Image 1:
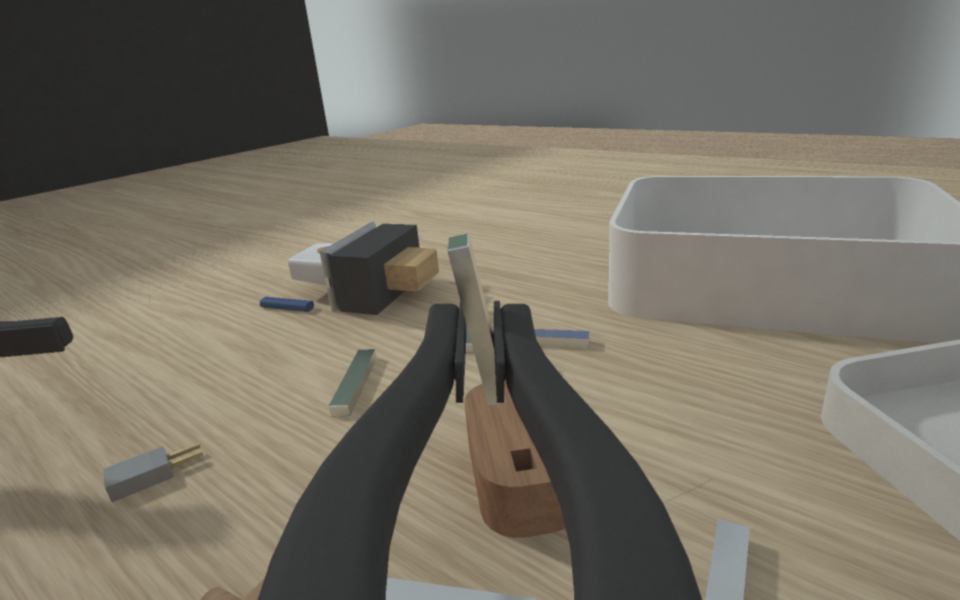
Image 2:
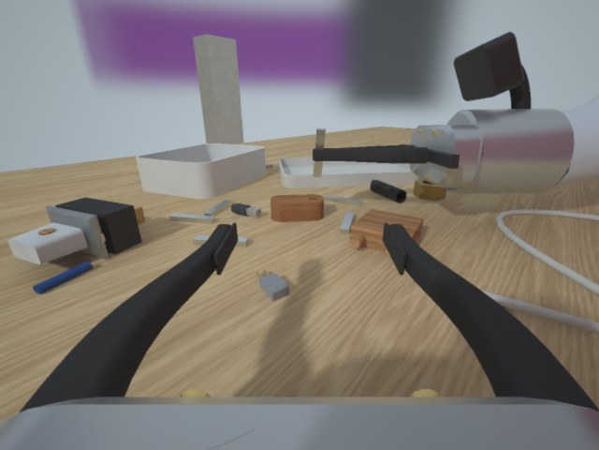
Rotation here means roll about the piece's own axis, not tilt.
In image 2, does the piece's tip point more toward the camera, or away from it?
away
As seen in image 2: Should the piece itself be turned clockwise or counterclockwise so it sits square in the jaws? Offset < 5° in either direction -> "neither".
neither
